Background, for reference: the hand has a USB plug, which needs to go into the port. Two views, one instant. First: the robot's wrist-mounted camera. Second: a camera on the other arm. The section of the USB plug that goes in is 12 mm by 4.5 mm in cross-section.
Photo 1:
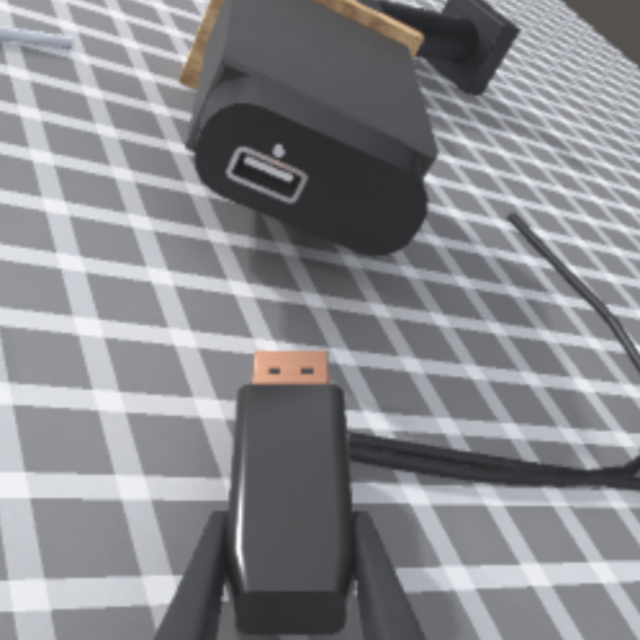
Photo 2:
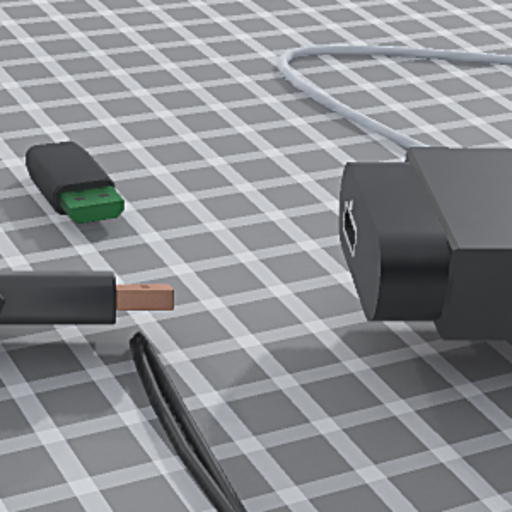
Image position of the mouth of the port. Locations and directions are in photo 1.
[267, 175]
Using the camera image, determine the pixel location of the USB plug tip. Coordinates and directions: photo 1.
[290, 360]
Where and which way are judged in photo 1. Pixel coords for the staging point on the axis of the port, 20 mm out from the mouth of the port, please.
[264, 227]
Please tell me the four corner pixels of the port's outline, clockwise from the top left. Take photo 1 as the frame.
[241, 150], [303, 176], [291, 199], [230, 173]
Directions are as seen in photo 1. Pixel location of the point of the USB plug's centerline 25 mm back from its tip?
[290, 465]
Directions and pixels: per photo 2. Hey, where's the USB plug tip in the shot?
[172, 297]
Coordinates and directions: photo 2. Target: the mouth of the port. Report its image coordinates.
[349, 228]
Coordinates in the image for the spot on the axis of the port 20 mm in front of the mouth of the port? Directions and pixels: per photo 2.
[258, 228]
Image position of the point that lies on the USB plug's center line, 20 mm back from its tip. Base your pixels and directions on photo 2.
[76, 297]
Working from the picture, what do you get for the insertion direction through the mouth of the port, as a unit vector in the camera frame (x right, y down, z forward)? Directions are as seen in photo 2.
[0.99, -0.02, 0.12]
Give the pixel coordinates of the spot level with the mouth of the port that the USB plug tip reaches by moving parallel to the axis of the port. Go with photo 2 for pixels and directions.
[352, 297]
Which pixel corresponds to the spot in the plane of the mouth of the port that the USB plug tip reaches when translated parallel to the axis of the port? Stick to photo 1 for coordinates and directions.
[291, 241]
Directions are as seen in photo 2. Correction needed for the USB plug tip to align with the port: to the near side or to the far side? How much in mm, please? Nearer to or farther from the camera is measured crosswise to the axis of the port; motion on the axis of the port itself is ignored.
far side, 3.7 mm
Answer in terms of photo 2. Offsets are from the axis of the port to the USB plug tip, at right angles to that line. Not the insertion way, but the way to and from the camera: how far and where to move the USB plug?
3.7 mm farther from the camera
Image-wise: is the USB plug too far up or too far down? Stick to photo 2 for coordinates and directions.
Too far down
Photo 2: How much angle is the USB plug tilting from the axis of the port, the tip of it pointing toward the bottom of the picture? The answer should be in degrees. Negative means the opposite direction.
0
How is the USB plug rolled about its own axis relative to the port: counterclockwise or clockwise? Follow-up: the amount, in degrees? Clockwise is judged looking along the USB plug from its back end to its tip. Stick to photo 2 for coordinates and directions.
counterclockwise, 25°
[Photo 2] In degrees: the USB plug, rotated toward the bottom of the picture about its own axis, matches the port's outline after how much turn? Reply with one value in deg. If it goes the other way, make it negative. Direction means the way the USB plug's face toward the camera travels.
25
